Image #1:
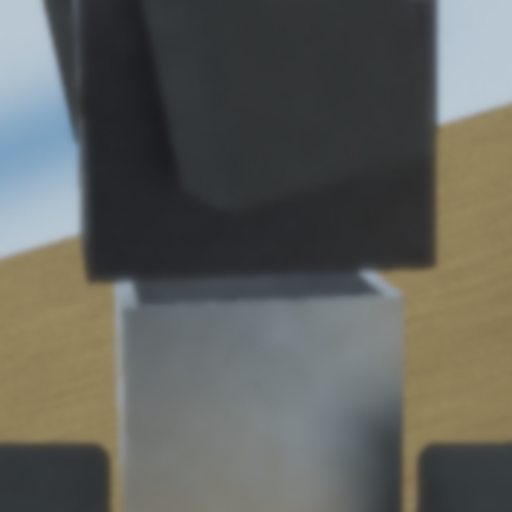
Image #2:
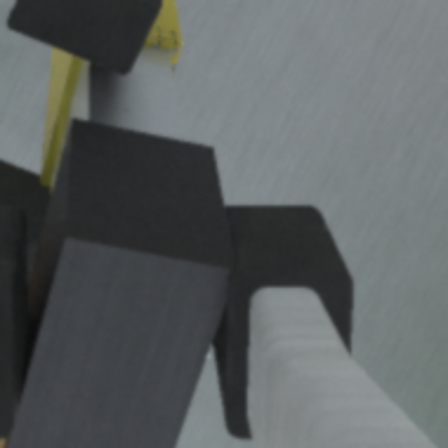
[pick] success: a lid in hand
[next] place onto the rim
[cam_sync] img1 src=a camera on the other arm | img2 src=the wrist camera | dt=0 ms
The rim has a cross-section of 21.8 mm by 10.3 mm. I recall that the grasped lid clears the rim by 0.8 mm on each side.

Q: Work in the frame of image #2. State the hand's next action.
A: It's lined up and straight, so push it straight on.
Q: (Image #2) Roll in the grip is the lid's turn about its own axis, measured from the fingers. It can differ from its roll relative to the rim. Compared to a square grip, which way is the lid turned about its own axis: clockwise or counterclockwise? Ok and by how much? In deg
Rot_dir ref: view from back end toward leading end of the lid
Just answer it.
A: 14° clockwise
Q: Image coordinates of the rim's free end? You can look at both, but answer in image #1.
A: (254, 288)
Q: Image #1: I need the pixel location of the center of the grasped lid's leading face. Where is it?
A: (249, 259)
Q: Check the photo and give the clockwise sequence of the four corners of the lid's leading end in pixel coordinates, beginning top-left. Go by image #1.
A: (80, 248), (386, 236), (436, 270), (86, 285)
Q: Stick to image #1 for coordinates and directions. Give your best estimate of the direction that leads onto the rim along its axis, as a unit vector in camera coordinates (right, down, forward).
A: [0.01, 0.99, 0.13]
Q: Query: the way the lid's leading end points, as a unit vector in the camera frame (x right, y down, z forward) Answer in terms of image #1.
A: [0.01, 0.99, 0.13]
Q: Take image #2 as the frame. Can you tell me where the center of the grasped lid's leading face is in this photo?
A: (112, 236)
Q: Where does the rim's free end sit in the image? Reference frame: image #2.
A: (110, 226)
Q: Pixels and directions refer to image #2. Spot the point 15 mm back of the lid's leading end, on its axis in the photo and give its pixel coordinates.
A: (113, 330)
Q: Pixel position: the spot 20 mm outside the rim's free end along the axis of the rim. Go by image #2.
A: (112, 352)
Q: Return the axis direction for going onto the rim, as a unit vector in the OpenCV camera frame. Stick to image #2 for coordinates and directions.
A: [-0.04, -0.38, 0.92]
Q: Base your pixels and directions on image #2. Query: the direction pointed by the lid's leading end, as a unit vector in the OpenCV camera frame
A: [-0.04, -0.38, 0.92]
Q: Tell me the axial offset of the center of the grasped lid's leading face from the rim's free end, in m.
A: 0.0024
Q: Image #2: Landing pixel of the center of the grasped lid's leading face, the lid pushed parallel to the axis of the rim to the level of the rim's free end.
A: (111, 223)
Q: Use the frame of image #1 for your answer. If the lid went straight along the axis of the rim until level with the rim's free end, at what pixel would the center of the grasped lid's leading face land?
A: (250, 288)
